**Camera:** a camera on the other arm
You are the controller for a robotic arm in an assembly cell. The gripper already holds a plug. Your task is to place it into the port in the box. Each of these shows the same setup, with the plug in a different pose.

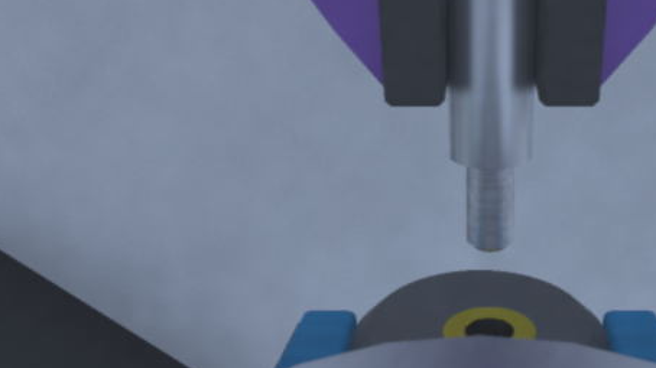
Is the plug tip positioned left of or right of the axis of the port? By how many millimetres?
0.0 mm
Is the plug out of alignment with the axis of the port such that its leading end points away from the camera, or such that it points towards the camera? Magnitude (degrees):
0 deg
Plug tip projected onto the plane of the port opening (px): [489, 331]

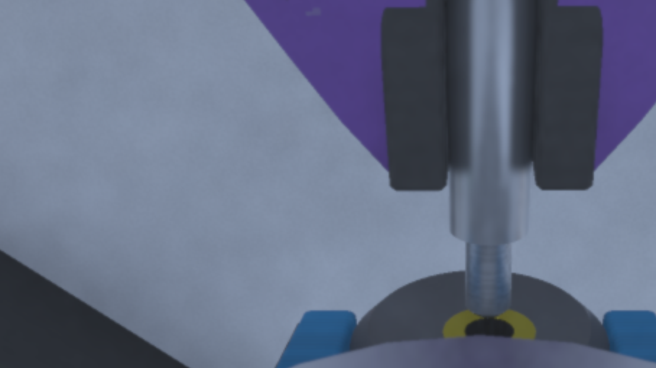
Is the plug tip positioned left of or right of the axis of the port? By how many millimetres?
Left, 0.2 mm
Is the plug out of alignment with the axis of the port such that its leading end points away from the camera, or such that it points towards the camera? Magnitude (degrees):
0 deg
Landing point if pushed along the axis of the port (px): [487, 330]

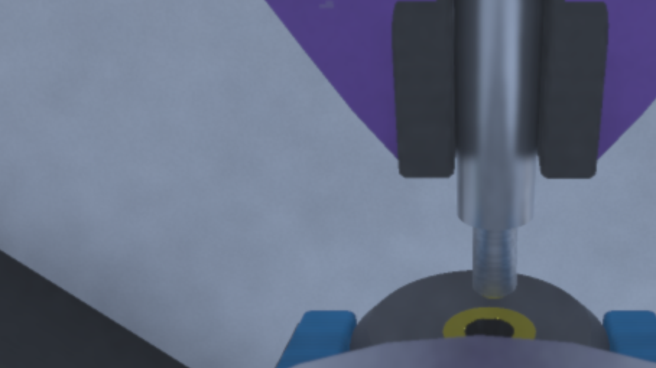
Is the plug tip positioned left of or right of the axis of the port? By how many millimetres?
Right, 0.5 mm
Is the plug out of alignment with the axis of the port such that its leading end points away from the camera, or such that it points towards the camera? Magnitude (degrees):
Away, 3 deg
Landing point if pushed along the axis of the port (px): [493, 314]

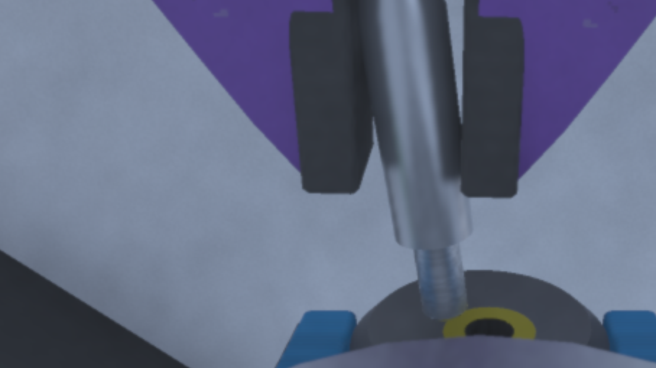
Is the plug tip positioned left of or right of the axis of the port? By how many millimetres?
Left, 5.3 mm
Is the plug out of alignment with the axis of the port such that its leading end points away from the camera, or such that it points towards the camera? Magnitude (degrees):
Towards, 1 deg
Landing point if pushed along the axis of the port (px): [446, 330]

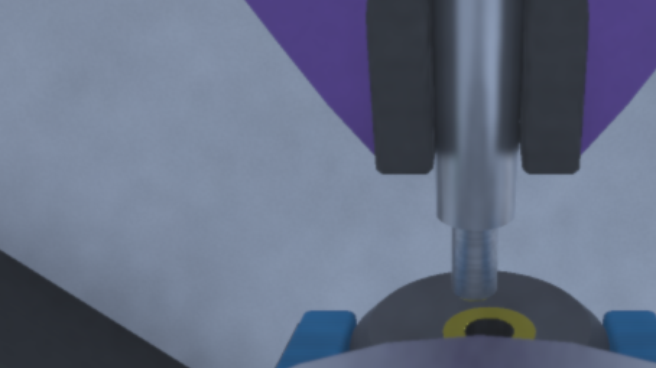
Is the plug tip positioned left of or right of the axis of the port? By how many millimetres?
Left, 1.9 mm
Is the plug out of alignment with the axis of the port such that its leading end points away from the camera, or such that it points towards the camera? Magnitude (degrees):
Away, 2 deg
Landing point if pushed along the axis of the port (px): [474, 324]

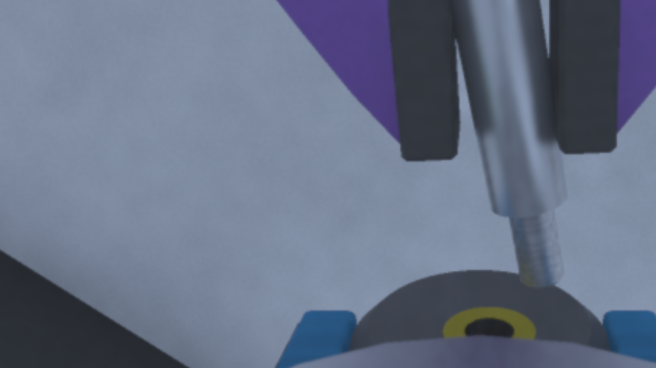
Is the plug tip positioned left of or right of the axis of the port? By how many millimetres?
Right, 6.5 mm
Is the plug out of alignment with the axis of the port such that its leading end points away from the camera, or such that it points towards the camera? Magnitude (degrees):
Away, 1 deg
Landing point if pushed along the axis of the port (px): [541, 318]
